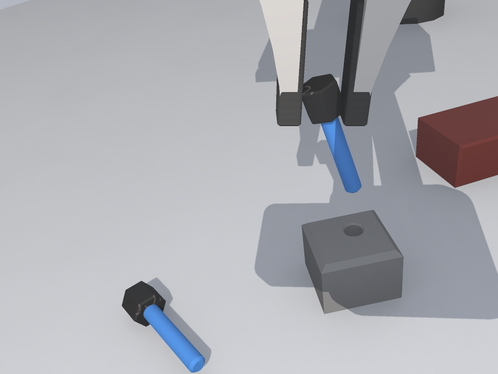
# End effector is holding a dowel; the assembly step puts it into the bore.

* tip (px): x=354, y=189
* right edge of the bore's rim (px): x=362, y=229
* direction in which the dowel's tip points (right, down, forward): [0.38, 0.76, 0.52]
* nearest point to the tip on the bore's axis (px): x=352, y=201

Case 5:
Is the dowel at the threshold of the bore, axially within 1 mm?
no

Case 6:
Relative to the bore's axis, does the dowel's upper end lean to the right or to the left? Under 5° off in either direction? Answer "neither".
left

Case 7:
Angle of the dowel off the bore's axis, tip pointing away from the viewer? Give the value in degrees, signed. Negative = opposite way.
3.0

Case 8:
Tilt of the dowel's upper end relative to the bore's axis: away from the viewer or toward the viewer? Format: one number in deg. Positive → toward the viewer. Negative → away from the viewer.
3.0
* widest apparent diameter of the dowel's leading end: 12 px
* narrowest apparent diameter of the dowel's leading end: 7 px
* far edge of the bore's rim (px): x=353, y=223
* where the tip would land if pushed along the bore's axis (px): x=354, y=216
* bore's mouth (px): x=353, y=229
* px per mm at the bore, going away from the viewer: 2.2

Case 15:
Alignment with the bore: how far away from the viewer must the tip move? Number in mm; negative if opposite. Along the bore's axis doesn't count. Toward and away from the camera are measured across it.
-6.1

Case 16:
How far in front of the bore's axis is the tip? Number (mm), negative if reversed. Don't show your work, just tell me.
-6.1
